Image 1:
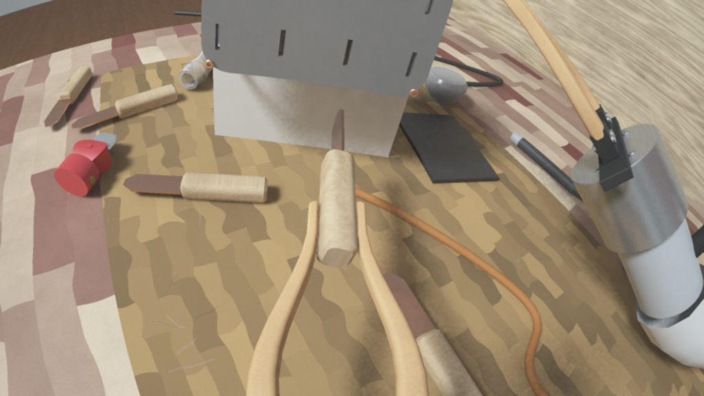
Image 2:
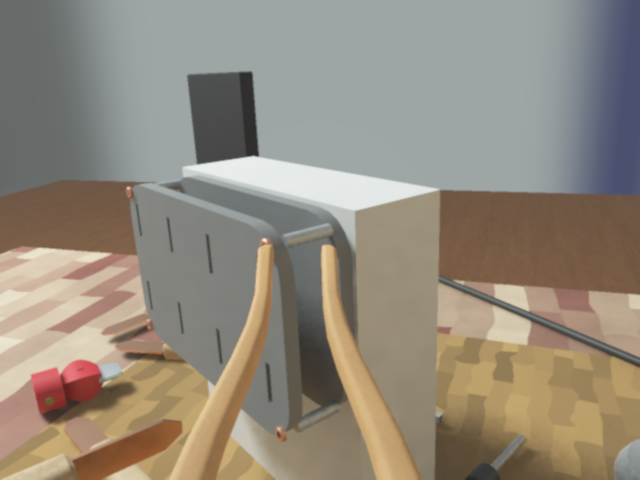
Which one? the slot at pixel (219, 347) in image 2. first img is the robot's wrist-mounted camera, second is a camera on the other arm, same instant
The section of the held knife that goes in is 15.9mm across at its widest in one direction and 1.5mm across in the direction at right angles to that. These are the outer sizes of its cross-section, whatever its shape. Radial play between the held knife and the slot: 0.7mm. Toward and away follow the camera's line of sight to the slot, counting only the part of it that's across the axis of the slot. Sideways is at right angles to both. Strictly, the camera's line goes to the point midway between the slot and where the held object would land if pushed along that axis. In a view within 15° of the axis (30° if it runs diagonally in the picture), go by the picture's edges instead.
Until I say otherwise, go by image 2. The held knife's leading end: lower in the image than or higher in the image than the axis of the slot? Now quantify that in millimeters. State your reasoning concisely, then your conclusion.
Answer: Tip at (182, 426), slot at (219, 347)
Gap along the axis ≈ 21.1 mm
Pushed straight in, it lands at (225, 407)
Its miss has a component of 58.1 px down in the image
Scale that way ≈ 2.3 px/mm
Offset = 58.1 / 2.3 = 25.3 mm
=> Lower, 25.3 mm

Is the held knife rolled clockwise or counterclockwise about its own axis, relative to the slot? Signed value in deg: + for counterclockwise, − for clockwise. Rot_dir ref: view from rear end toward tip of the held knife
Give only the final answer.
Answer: -10

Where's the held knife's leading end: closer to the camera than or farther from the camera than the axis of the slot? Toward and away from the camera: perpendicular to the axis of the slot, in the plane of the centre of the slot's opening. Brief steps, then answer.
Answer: Image 2: tip at (182, 426), slot at (219, 347)
Image 1: tip at (337, 113), slot at (347, 52)
Let g be the gap along the axis, d the offset away from image 2's camera, and s the offset downward in image 2
s ≈ 25.2 mm
In image 2 it looks 25.3 mm out along the axis: 0.92 g + 0.38 d - 0.02 s = 25.3
In image 1 it looks -7.2 mm across the axis (right is positive): -0.94 d + 0.34 s = -7.2
Solving: g = 21.1 mm, d = 16.8 mm
=> Farther

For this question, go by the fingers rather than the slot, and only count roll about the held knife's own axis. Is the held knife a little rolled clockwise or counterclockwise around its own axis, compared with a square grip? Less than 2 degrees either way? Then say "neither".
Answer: Clockwise

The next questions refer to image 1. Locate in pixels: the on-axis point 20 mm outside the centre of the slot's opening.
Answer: (348, 66)

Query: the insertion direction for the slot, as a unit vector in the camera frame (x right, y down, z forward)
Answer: [-0.02, -0.71, 0.70]

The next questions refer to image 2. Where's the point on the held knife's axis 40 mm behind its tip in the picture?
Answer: (85, 469)

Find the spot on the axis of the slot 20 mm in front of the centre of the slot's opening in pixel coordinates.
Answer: (176, 363)

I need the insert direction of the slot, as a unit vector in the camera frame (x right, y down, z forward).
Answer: [0.79, -0.22, 0.58]

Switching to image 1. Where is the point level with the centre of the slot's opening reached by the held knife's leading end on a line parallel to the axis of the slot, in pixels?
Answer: (338, 95)
